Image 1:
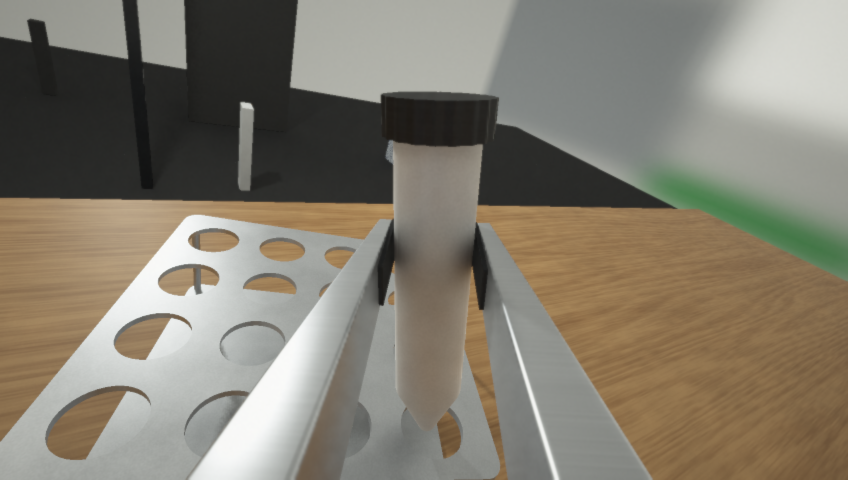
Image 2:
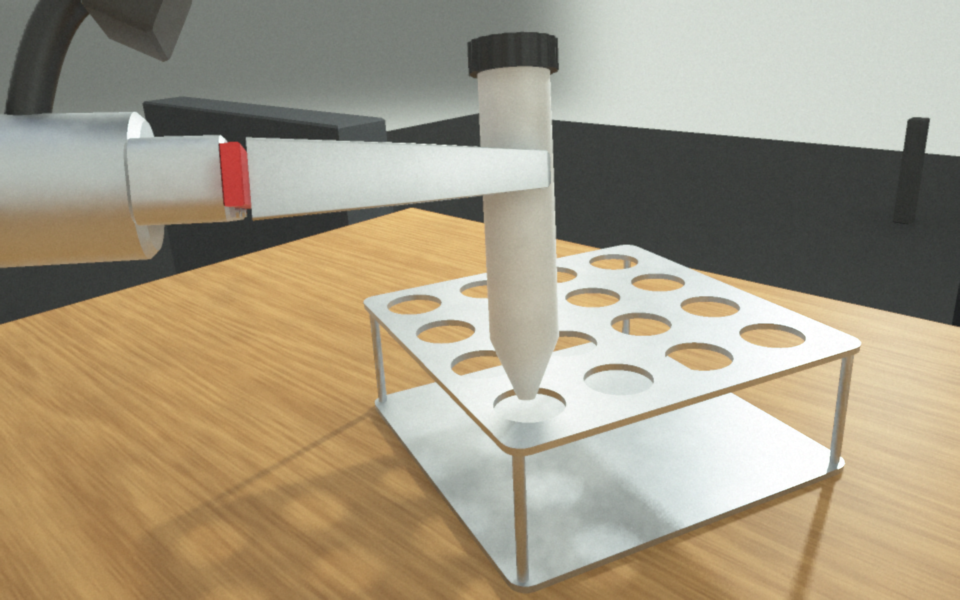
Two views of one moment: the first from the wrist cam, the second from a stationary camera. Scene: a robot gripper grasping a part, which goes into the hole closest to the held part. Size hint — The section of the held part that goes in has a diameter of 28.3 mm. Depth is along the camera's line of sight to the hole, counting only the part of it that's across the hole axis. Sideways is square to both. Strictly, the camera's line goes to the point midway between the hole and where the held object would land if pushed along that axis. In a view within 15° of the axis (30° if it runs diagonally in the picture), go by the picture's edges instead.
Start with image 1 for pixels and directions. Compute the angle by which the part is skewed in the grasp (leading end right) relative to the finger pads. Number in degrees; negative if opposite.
0
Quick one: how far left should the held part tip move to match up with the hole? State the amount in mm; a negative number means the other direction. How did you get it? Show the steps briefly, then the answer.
Leading end at (426, 424), hole at (432, 426)
Gap along the axis ≈ 1.0 mm
Pushed straight in, it lands at (425, 425)
Its miss has a component of 6.2 px left
Scale that way ≈ 2.22 px/mm
Offset = 6.2 / 2.22 = 2.8 mm
=> -2.8
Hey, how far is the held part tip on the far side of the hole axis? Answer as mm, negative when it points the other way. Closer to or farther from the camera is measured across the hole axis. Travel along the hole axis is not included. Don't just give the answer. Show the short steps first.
Image 1: leading end at (426, 424), hole at (432, 426)
Image 2: leading end at (526, 398), hole at (529, 403)
Let g be the gap along the axis, d the offset away from image 1's camera, and s the offset to the right in image 1
s ≈ -2.8 mm
In image 1 it looks -0.4 mm out along the axis: 0.61 g + 0.79 d + 0.01 s = -0.4
In image 2 it looks 2.3 mm out along the axis: 0.88 g - 0.02 d - 0.48 s = 2.3
Solving: g = 1.1 mm, d = -1.3 mm
=> -1.3
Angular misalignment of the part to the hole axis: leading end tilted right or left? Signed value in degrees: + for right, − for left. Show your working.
Leading end at (426, 424)
50 mm back along its center line: (429, 338)
If it were straight, that would be at (459, 347)
The difference has a component of 31.0 px left
At about 2.53 px/mm, that's 31.0 / 2.53 = 12.3 mm
Its top leans asin(12.3 / 50) = 14° that way, so its leading end points right
=> 14
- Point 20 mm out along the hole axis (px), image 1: (444, 398)
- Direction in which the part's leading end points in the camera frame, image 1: [-0.02, 0.91, 0.42]
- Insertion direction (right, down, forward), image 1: [-0.26, 0.84, 0.47]
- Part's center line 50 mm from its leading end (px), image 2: (521, 276)
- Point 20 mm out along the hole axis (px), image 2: (528, 359)
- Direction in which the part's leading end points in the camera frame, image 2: [0.05, 0.99, 0.12]
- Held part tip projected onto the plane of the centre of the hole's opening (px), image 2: (526, 400)
